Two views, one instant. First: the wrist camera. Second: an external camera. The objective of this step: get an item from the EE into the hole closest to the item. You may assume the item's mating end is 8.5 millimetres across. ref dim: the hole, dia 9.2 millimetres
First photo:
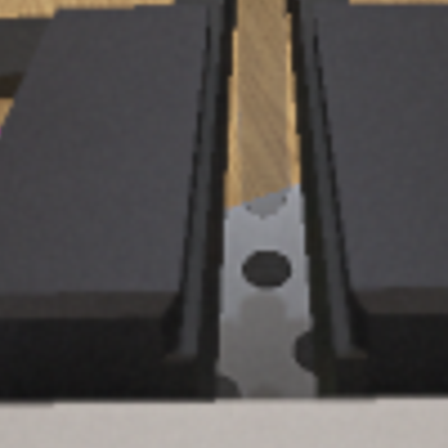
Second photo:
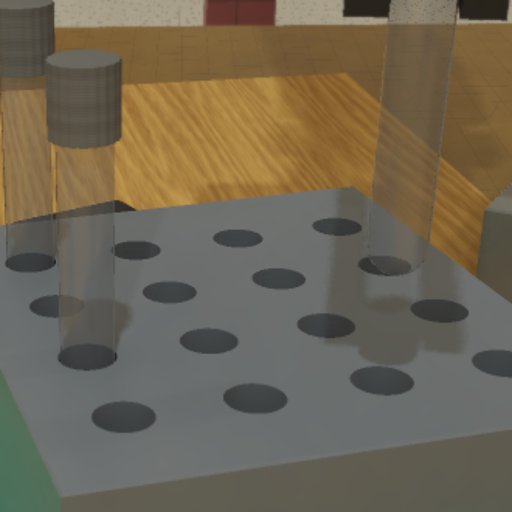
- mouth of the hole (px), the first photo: (267, 269)
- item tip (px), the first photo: (263, 211)
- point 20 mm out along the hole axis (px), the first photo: (266, 181)
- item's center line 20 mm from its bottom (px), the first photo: (262, 106)
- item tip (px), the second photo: (394, 270)
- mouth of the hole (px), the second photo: (381, 380)
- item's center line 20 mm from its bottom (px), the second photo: (408, 146)
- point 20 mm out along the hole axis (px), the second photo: (393, 255)
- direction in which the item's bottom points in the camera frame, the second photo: [0.06, 0.81, 0.58]
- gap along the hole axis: 16.3 mm
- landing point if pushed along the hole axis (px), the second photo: (385, 370)
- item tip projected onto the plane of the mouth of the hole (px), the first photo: (264, 283)
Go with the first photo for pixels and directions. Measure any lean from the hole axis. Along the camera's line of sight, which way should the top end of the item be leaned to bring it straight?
Toward the camera
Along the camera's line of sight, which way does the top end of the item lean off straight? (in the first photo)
Away from the camera
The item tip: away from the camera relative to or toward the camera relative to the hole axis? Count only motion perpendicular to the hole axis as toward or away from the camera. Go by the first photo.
toward
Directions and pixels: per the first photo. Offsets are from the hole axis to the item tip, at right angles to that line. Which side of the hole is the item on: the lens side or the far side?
the lens side
